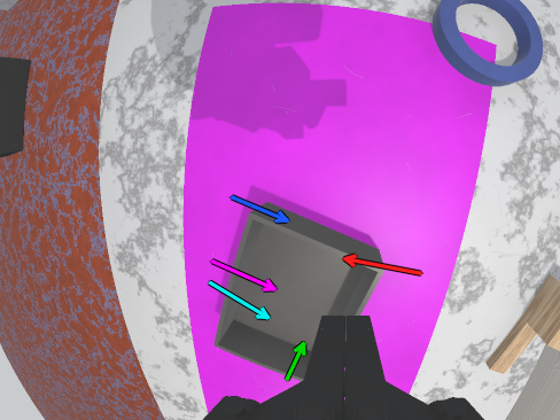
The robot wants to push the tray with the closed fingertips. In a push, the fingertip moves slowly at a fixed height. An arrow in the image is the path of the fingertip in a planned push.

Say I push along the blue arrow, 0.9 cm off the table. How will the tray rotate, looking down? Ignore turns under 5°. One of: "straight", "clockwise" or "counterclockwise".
clockwise

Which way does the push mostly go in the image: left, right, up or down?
right
